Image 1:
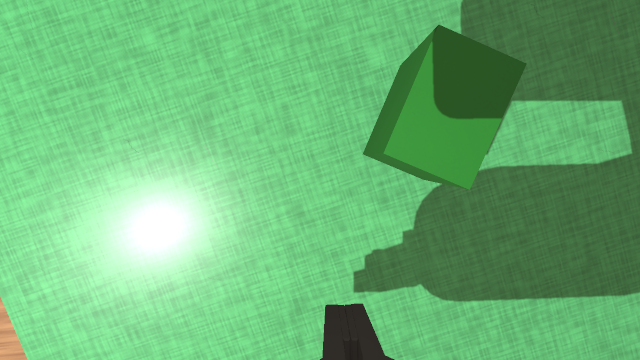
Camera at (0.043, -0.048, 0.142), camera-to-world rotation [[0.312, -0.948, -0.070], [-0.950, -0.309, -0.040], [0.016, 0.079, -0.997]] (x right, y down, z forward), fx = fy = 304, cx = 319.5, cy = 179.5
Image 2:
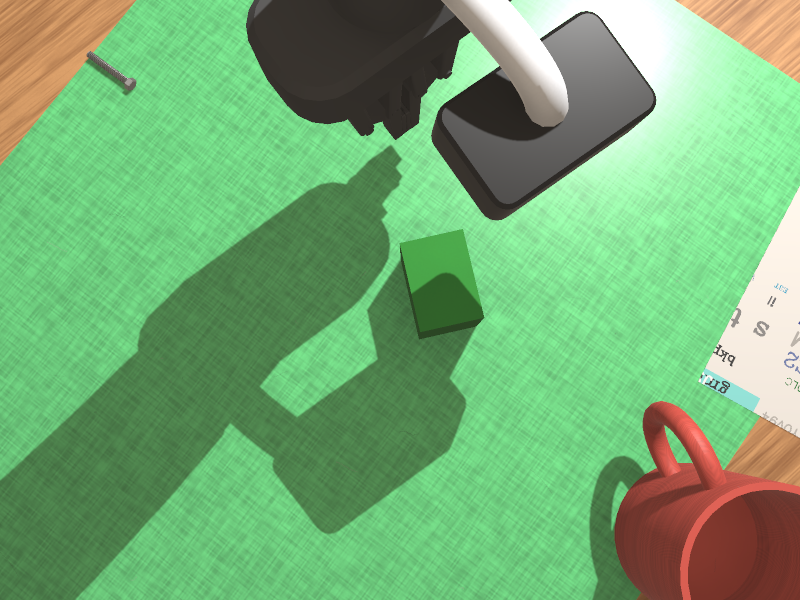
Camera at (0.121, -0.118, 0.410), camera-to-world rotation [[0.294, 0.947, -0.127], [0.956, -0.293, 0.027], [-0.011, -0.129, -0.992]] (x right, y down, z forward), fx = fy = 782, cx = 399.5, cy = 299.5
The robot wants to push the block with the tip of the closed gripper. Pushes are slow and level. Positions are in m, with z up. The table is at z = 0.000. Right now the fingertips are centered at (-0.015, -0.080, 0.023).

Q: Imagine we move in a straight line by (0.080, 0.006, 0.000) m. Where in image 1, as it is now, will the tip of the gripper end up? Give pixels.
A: (395, 121)

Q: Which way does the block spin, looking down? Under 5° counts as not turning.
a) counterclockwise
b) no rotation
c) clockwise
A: c

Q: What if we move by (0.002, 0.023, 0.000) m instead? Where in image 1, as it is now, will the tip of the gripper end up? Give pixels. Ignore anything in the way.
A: (291, 295)
